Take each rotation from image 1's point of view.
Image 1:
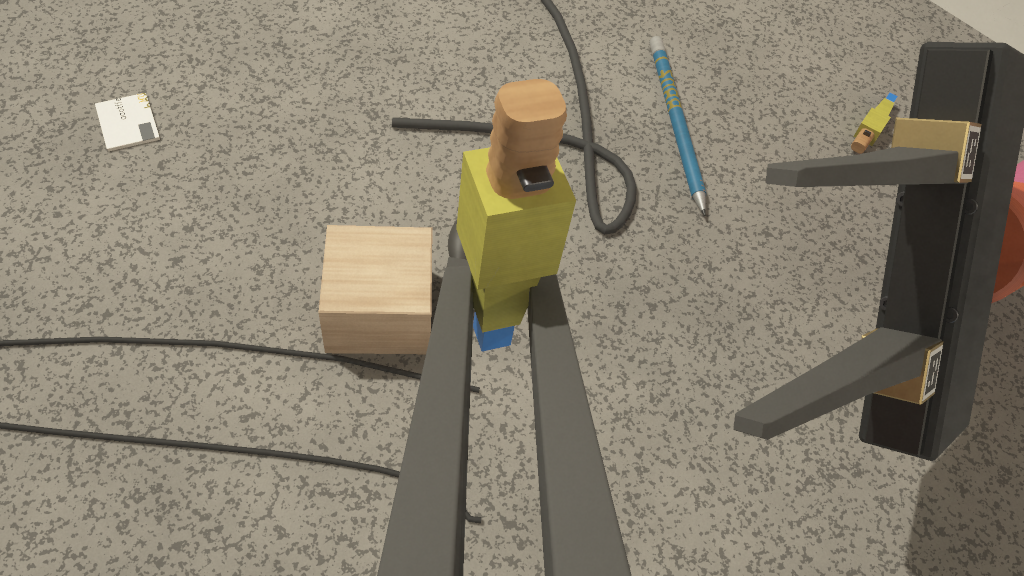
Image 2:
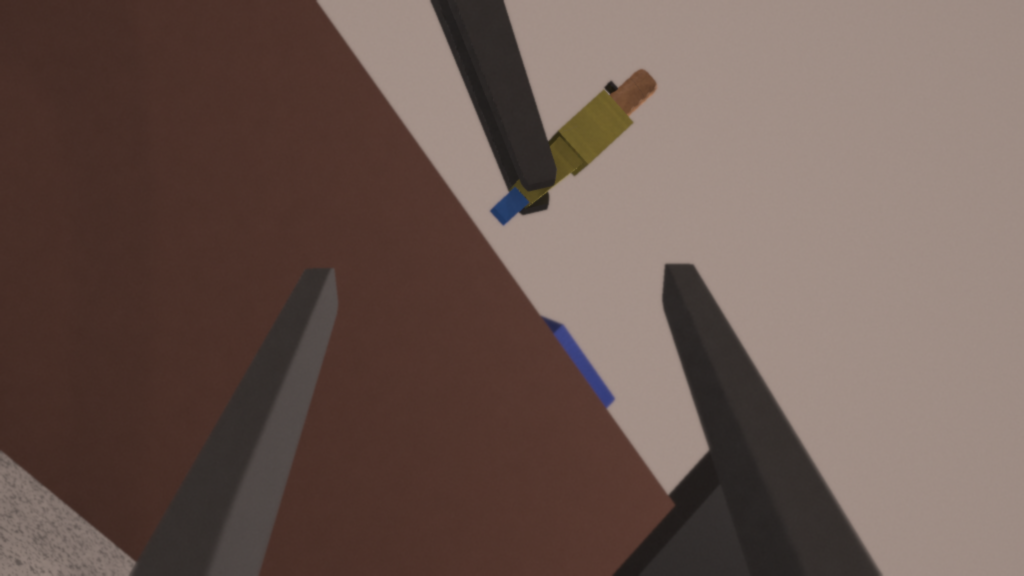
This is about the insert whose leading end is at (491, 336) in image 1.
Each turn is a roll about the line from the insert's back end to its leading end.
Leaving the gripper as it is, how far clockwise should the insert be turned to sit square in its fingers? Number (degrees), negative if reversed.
+16.6
